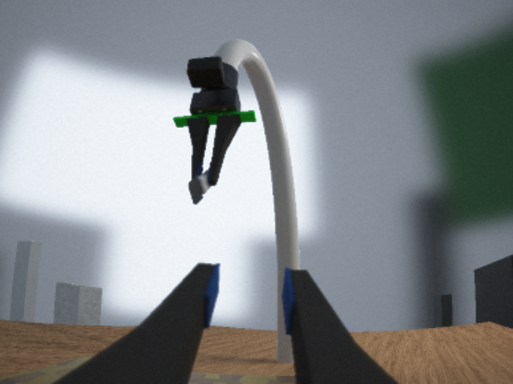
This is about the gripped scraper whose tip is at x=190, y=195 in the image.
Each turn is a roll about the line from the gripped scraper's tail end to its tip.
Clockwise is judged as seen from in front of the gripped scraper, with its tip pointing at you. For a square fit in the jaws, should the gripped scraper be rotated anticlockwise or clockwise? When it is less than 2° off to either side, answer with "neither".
clockwise
